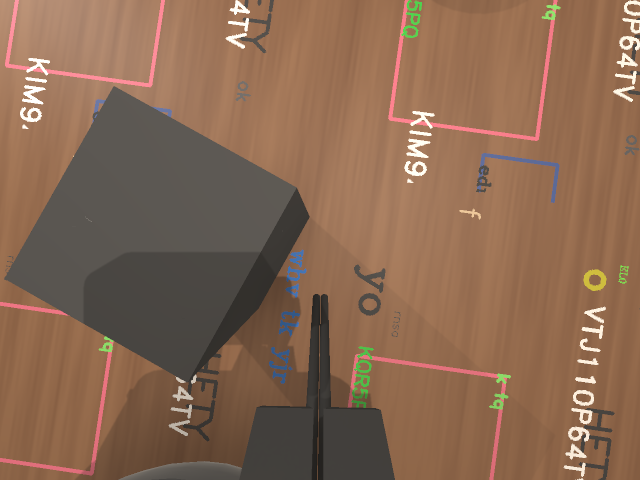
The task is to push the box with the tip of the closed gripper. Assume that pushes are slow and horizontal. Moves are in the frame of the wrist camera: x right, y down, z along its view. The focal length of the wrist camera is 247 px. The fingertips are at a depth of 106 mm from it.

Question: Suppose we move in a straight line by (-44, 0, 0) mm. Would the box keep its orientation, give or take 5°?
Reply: No.

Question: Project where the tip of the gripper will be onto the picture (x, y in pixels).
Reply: (218, 305)

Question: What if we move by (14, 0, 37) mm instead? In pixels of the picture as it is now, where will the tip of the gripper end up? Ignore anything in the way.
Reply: (344, 289)

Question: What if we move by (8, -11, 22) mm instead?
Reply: (335, 272)

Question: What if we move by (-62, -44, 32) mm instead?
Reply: (209, 211)

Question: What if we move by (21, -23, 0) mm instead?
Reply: (370, 251)

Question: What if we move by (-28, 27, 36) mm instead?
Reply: (270, 335)

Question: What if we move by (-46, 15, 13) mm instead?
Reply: (224, 328)
